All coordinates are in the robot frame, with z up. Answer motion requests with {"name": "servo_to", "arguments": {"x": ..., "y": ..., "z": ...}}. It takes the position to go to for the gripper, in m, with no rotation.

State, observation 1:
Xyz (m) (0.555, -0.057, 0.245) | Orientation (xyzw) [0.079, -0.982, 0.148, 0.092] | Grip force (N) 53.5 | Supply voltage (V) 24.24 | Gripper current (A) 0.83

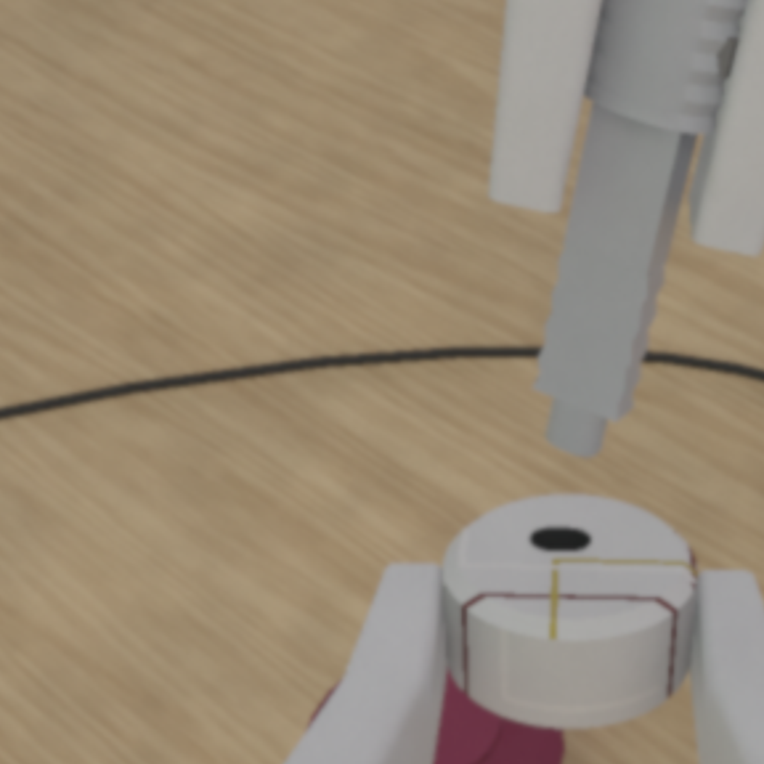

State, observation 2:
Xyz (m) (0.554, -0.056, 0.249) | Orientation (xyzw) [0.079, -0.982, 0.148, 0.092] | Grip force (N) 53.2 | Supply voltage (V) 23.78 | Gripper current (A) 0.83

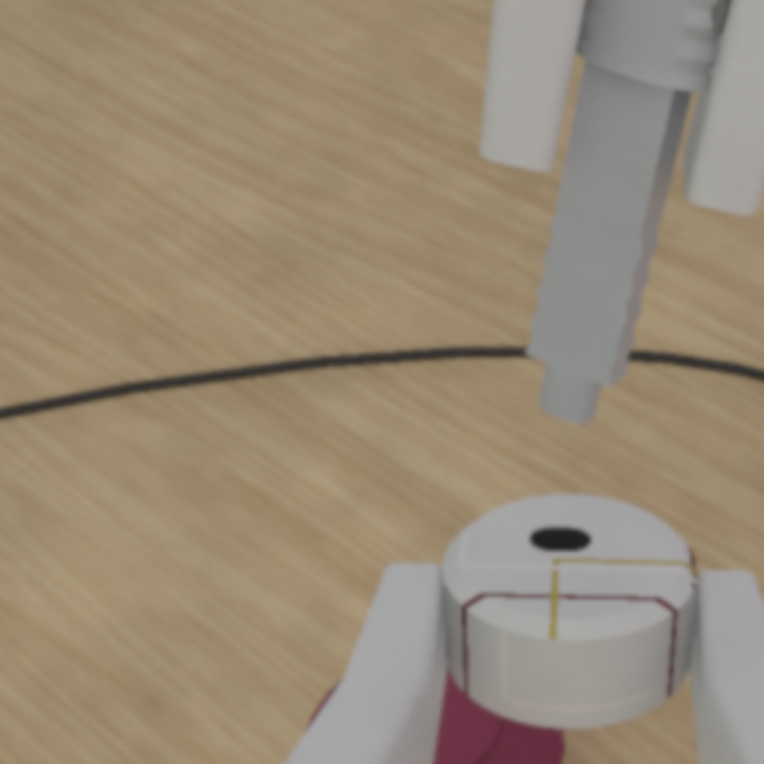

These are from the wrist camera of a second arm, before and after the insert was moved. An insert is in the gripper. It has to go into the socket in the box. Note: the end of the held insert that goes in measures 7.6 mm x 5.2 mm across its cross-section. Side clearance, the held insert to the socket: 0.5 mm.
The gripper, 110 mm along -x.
{"name": "servo_to", "arguments": {"x": 0.444, "y": -0.056, "z": 0.249}}

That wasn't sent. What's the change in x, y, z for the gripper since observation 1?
(-0.001, 0.001, 0.004)
